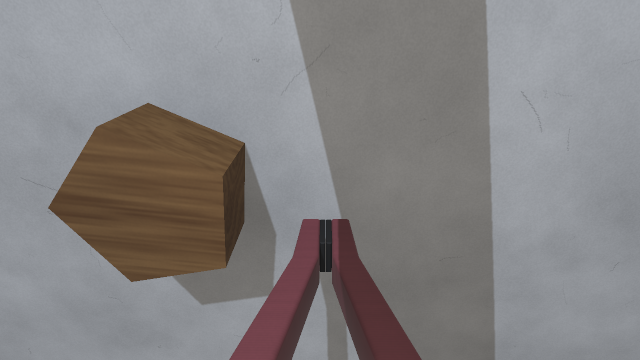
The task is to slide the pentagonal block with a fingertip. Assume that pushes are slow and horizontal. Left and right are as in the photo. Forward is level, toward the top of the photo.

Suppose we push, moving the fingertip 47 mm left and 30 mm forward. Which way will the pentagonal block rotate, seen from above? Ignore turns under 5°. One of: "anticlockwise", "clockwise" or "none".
anticlockwise

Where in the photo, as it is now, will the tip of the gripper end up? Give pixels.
(199, 165)

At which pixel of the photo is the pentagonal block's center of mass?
(166, 195)

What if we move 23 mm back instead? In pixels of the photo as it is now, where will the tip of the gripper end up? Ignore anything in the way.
(325, 275)

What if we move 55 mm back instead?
(324, 324)

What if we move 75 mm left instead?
(144, 232)
